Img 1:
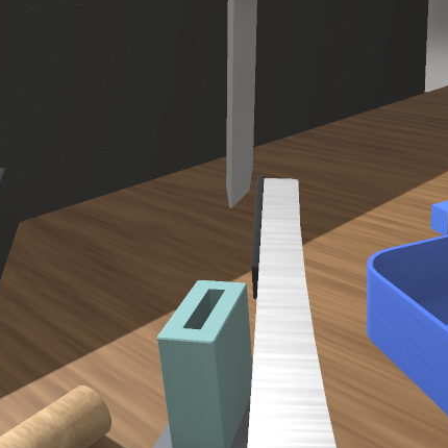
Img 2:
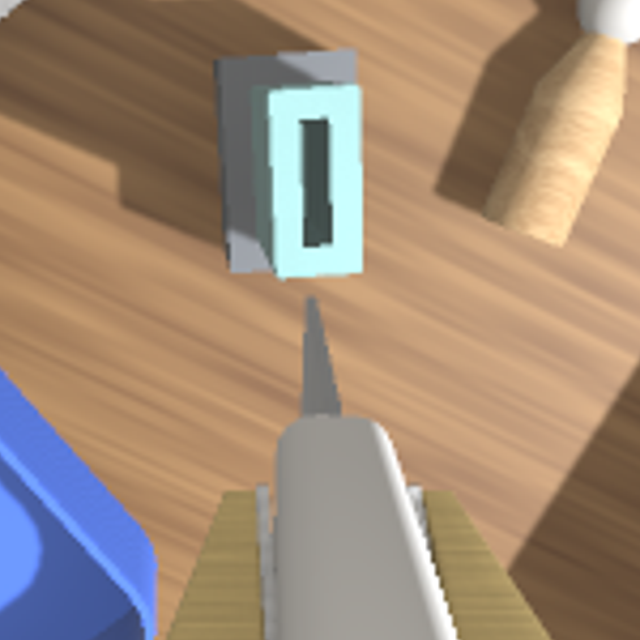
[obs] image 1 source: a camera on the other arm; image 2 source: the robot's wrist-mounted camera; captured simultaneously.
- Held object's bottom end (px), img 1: (239, 198)
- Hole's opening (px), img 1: (205, 307)
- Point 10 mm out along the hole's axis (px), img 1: (202, 279)
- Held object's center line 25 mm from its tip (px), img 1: (241, 124)
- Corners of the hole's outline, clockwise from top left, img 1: (208, 288), (225, 289), (200, 329), (182, 328)
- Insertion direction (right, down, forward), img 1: [0.04, 0.93, 0.37]
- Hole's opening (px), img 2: (316, 183)
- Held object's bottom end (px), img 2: (306, 344)
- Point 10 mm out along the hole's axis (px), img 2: (324, 189)
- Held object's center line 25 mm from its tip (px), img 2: (313, 388)
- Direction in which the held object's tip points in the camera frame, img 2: [0.09, -0.26, 0.96]
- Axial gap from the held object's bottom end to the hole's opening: 27.6 mm
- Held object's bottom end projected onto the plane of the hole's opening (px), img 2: (288, 308)
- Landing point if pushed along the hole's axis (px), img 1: (245, 273)
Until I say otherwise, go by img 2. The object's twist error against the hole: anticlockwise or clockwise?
The twist error is clockwise.
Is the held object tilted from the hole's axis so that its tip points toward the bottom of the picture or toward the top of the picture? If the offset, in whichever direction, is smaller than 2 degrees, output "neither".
neither
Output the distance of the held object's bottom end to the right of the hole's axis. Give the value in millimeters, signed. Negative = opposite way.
-4.7
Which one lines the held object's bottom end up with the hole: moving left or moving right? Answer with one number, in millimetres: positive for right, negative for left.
4.7
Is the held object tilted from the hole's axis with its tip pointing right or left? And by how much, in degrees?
5 degrees right
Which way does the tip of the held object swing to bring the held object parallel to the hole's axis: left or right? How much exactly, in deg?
5 degrees left
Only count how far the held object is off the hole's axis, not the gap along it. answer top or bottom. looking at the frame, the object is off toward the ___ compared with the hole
bottom
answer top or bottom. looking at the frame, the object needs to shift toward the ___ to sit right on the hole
top
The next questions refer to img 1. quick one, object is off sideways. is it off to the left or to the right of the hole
to the right
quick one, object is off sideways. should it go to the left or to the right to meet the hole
to the left
